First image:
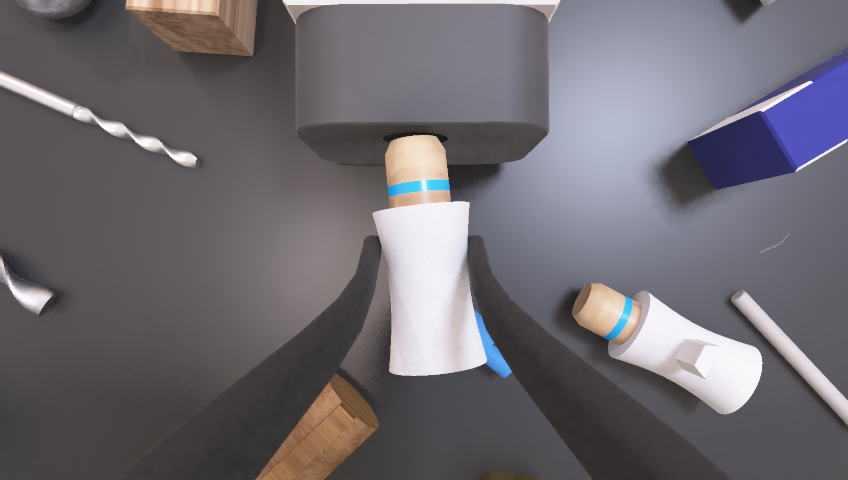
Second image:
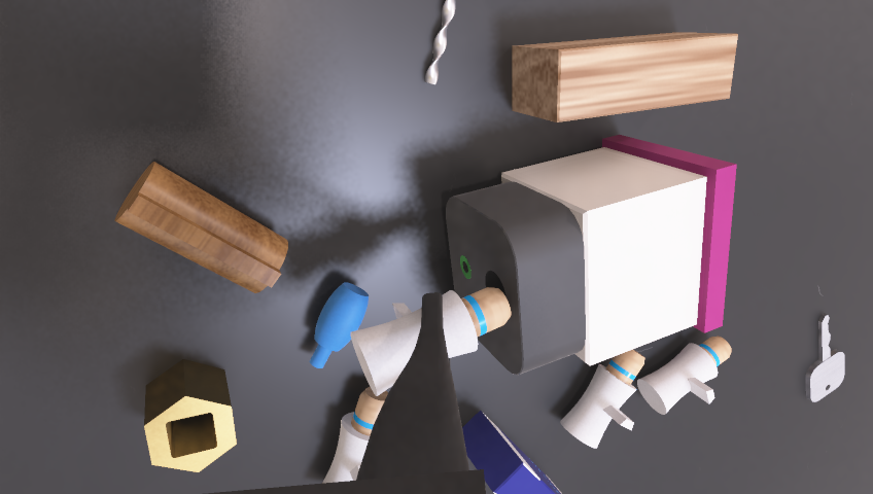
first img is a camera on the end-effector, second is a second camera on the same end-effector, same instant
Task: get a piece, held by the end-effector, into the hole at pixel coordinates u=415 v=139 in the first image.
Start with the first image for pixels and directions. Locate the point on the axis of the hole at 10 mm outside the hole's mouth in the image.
[415, 185]
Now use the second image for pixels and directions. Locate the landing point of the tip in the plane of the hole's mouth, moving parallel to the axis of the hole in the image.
[508, 301]
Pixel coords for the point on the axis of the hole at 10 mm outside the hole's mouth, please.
[467, 301]
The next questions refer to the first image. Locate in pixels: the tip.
[413, 140]
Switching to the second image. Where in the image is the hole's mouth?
[495, 291]
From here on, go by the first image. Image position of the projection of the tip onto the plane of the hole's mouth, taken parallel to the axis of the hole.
[413, 131]
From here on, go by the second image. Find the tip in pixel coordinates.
[502, 303]
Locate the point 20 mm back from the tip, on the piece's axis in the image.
[443, 329]
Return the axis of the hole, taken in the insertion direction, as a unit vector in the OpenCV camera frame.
[0.91, -0.26, 0.32]
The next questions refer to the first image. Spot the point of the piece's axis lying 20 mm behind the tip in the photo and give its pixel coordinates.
[424, 239]
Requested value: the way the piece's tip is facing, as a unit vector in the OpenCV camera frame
[-0.11, -0.99, 0.03]
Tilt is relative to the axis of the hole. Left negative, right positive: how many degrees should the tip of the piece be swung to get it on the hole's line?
6°
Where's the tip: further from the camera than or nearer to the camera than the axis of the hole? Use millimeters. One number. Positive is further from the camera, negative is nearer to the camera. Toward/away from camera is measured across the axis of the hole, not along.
-7.8
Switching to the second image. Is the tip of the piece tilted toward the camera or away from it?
toward
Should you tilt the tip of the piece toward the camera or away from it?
away
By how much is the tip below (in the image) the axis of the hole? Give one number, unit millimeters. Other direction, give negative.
3.9
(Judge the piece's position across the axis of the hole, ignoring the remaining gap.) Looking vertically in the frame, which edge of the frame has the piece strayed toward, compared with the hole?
The bottom edge
